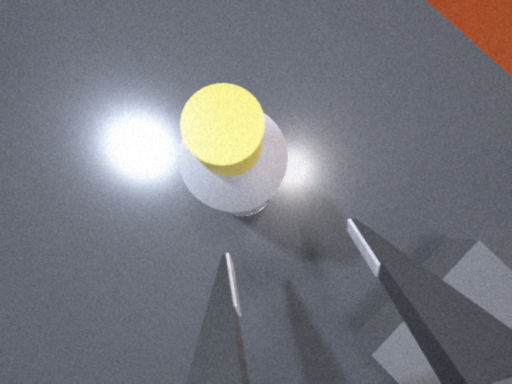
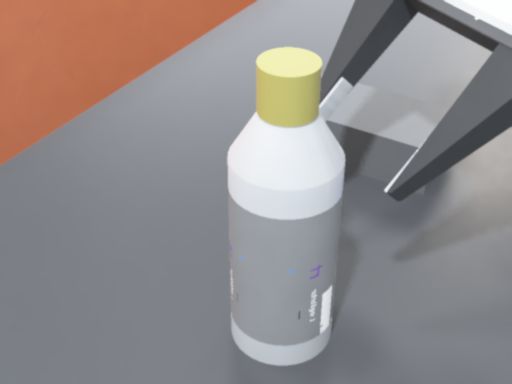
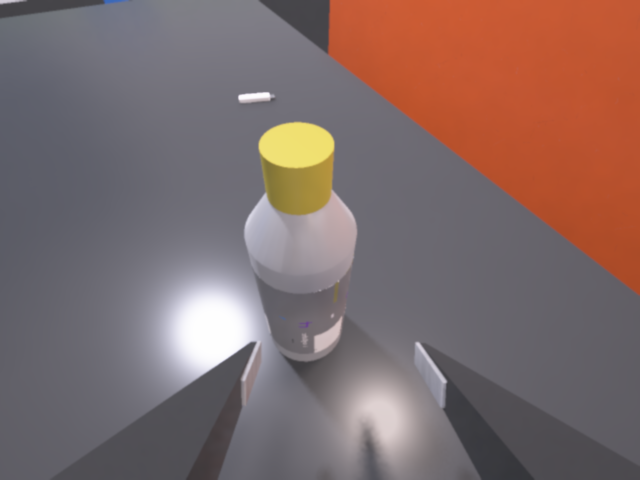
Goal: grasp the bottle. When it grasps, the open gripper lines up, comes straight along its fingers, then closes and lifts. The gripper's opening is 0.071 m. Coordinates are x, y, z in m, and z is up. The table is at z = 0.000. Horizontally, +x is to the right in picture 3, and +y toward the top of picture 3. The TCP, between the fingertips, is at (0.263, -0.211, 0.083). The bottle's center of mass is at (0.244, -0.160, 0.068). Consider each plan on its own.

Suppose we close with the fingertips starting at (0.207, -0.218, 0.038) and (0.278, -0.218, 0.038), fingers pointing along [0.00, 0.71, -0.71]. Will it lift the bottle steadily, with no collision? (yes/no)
no

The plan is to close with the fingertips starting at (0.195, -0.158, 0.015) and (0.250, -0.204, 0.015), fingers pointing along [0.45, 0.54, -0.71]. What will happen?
A finger catches its edge, and pushes it aside.

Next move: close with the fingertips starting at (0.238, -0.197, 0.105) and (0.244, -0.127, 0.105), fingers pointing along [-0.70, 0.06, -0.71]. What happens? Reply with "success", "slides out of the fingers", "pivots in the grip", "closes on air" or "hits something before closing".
success

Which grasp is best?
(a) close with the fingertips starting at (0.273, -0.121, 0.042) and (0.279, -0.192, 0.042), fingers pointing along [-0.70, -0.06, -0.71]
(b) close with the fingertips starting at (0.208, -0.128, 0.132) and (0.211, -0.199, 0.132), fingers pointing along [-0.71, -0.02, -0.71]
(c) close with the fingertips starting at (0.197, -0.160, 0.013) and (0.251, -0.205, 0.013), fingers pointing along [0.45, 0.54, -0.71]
(b)

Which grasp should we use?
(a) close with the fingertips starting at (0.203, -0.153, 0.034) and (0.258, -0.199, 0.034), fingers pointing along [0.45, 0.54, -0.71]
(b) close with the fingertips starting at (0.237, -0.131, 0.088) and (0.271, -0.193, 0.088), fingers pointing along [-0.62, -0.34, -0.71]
(b)

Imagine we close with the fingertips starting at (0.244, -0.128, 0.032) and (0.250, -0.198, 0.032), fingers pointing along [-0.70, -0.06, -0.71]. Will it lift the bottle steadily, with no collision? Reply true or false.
true

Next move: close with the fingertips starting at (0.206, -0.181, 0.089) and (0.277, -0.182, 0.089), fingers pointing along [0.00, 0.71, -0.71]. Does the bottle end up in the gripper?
No.

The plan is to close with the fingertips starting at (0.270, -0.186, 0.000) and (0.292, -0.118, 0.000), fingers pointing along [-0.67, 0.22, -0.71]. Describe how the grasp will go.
A finger hits the table on the way in.
